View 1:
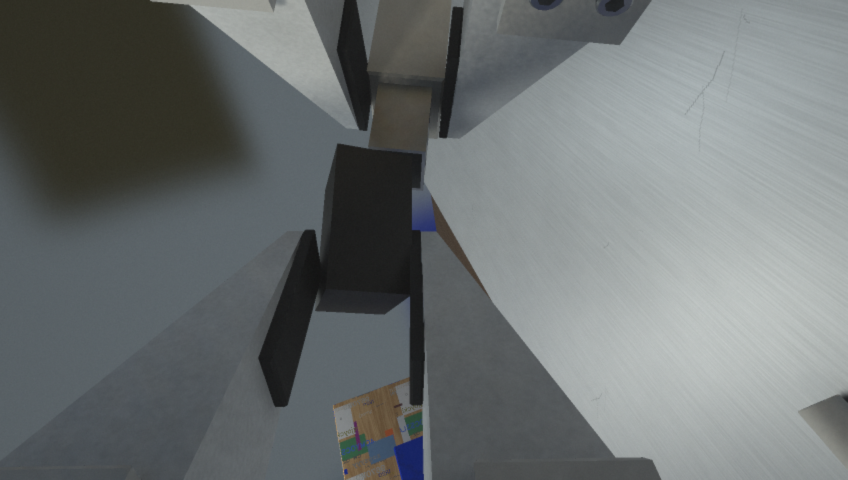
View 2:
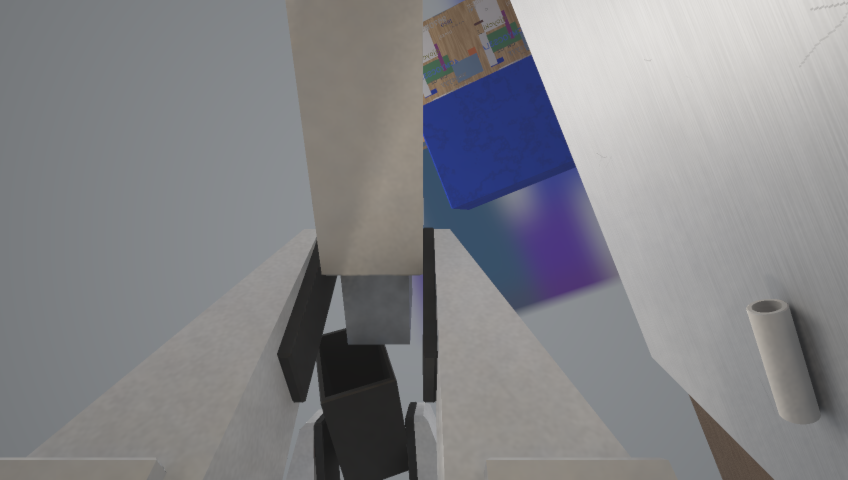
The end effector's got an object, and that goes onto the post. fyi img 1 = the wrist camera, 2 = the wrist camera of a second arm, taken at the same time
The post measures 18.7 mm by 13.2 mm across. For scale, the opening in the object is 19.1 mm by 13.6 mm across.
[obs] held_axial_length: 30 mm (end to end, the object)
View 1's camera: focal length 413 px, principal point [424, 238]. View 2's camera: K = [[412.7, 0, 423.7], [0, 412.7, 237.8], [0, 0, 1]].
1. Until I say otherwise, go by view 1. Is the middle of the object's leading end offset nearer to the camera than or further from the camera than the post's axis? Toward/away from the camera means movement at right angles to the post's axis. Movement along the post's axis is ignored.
Nearer

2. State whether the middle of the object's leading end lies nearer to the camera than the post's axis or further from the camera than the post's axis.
Nearer

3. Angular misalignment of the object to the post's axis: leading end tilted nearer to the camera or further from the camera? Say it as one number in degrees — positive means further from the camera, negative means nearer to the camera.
-0.3

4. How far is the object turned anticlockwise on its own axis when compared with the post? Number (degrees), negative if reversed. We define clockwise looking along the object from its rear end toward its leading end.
-17.2

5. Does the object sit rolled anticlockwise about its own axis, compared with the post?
No

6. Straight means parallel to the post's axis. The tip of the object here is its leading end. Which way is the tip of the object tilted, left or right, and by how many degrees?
Left, 5.7 degrees

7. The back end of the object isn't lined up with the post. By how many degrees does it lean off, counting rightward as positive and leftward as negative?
+5.7°

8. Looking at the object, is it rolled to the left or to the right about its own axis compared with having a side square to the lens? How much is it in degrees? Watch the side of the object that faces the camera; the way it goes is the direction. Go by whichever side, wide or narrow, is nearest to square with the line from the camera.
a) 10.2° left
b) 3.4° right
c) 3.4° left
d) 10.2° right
d

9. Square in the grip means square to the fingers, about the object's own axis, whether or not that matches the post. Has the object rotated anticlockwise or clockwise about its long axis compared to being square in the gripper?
Clockwise
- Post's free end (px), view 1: [397, 170]
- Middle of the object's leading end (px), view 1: [365, 173]
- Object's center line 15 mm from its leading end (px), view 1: [362, 234]
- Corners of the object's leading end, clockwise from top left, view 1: [337, 142], [412, 155], [387, 198], [325, 189]
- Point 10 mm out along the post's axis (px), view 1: [393, 206]
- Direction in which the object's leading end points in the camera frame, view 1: [-0.01, -0.93, 0.36]
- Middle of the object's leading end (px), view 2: [351, 356]
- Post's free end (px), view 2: [382, 316]
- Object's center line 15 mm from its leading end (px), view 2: [362, 402]
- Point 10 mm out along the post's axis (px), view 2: [384, 349]
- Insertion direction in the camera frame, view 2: [0.00, -0.89, -0.46]
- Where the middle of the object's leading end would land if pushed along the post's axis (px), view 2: [349, 336]
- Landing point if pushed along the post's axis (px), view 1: [368, 152]

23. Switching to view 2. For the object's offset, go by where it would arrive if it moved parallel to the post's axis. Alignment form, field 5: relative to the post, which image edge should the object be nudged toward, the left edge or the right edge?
Right edge
